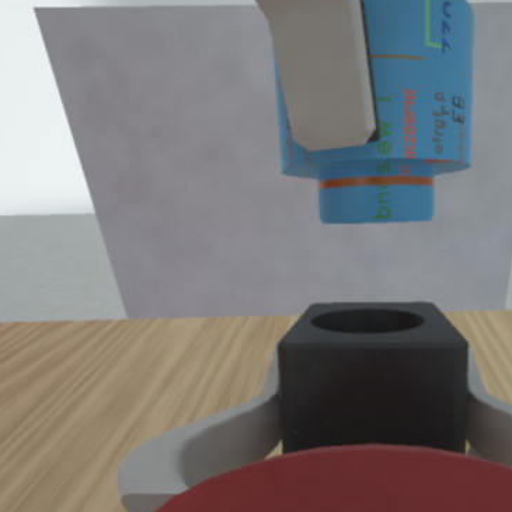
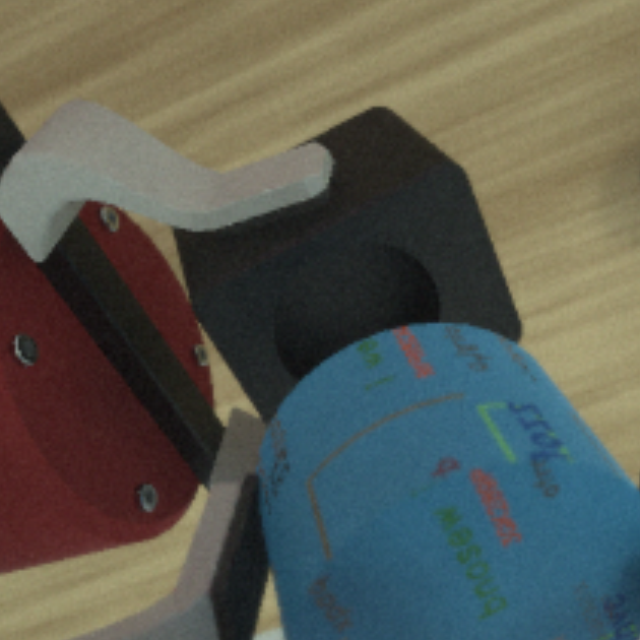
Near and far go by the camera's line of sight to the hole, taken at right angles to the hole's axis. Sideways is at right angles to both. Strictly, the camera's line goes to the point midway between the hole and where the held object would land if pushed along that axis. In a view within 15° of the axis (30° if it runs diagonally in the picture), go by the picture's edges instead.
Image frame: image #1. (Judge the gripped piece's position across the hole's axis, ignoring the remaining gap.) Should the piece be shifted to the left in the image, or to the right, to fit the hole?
It should be shifted to the left.
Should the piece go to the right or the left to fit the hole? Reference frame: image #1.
It should go to the left.
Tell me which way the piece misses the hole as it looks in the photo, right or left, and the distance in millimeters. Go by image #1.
Right, 2.1 millimeters
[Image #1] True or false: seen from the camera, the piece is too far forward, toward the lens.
True
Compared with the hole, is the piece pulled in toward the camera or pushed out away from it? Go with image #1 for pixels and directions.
Pulled in
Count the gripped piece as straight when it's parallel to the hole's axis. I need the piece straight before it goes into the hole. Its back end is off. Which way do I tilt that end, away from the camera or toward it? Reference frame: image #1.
Away from the camera.
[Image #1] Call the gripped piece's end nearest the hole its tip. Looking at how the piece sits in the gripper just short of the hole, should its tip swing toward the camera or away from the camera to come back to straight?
Its tip should swing 3° toward the camera.
